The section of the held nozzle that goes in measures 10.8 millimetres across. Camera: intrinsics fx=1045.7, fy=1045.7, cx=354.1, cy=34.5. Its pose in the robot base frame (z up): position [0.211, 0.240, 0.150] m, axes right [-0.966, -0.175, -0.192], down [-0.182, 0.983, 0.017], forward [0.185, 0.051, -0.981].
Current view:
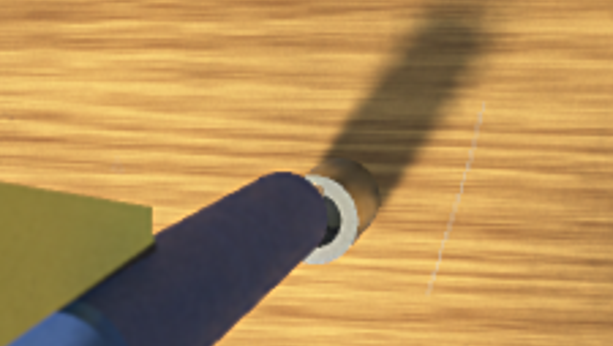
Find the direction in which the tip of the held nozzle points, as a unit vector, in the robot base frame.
[0.00, 0.00, -1.00]

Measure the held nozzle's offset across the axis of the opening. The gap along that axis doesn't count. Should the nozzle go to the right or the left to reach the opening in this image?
The left

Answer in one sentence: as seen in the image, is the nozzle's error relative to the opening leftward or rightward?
Its error is rightward.

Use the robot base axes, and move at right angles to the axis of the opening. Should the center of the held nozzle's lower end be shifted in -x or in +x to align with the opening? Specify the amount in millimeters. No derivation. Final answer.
+x, 10 mm

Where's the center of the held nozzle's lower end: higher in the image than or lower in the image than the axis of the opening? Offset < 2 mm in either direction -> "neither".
Higher

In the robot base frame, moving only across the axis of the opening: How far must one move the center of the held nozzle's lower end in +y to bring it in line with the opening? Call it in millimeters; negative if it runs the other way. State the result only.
17

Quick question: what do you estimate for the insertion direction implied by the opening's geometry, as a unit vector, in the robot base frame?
[0.00, 0.00, -1.00]

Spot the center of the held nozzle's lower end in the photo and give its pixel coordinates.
[318, 191]

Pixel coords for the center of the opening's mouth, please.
[314, 220]

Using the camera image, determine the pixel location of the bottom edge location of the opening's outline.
[314, 247]

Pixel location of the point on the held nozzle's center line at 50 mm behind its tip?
[229, 255]

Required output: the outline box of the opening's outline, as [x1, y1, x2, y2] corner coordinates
[287, 192, 341, 247]

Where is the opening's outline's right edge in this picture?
[341, 221]

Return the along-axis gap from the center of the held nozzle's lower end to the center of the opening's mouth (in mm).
50 mm

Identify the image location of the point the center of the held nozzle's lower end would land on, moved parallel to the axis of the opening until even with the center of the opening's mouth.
[369, 154]
